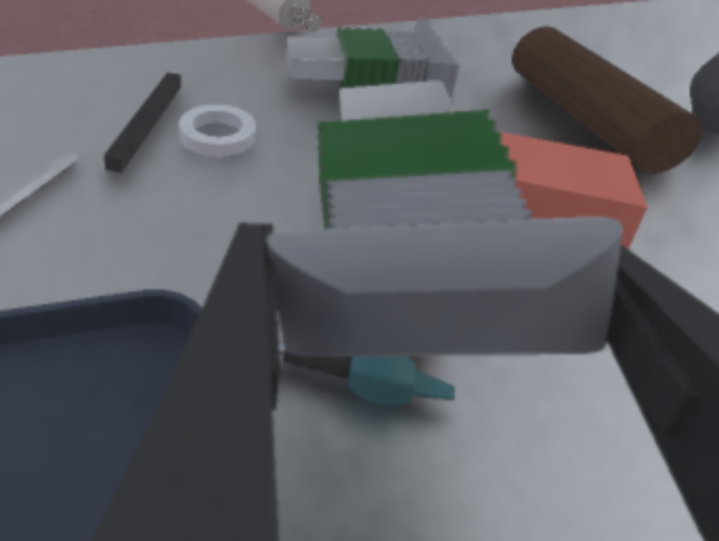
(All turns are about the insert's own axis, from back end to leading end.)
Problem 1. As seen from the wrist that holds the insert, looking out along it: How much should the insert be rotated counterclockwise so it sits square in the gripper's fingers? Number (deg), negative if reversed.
-11.1
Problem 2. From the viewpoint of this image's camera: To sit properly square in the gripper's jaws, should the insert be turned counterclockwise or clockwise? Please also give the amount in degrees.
11.1° clockwise
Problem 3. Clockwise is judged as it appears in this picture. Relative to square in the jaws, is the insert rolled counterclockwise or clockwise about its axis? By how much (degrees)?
11.1° counterclockwise
